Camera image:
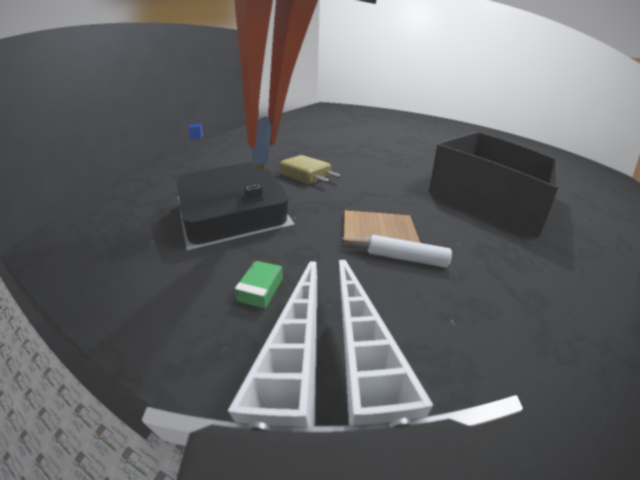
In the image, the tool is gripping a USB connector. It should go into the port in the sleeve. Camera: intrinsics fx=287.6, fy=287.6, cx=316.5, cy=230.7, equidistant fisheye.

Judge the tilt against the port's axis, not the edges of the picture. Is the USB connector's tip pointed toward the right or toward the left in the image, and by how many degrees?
Toward the left, 2°

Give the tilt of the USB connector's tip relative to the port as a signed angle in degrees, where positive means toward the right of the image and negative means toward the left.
-2°

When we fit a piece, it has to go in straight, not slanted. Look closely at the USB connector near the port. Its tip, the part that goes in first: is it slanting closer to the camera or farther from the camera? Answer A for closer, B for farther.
B

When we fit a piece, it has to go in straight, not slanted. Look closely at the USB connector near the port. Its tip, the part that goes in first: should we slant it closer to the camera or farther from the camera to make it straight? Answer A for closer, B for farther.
A

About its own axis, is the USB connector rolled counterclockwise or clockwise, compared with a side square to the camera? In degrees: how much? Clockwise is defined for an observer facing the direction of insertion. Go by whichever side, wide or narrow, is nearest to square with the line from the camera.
Unclear from this view: somewhere between 17° counterclockwise and 58° counterclockwise. I'd look again from closer, or from another side.

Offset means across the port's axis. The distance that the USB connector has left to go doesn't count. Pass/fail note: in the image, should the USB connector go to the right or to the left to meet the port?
To the left

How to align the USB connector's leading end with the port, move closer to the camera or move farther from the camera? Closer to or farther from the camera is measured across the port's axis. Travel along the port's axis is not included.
closer

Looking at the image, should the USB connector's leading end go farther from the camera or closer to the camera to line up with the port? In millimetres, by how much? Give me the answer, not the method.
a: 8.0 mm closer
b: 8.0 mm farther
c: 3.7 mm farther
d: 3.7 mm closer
a

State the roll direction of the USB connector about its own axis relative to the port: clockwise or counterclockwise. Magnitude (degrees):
Can't tell exactly from this view: somewhere between 21° clockwise and 20° counterclockwise. I'd look again from closer, or from another side.
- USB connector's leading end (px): [260, 169]
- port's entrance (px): [253, 187]
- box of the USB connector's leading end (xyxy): [254, 167, 265, 171]
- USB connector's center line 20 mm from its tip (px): [261, 146]
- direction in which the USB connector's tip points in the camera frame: [-0.16, 0.68, 0.71]
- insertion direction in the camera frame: [-0.09, 0.77, 0.63]
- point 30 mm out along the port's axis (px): [252, 150]
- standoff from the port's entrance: 10.6 mm
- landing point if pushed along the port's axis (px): [260, 181]
